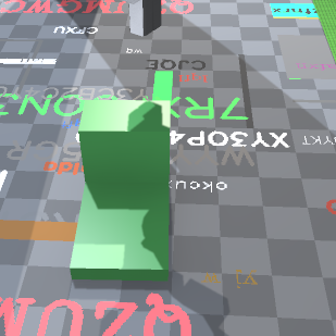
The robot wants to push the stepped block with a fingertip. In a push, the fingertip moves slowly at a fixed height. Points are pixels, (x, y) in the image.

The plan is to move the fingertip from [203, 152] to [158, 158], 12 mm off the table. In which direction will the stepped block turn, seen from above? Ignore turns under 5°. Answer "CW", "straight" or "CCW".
CCW
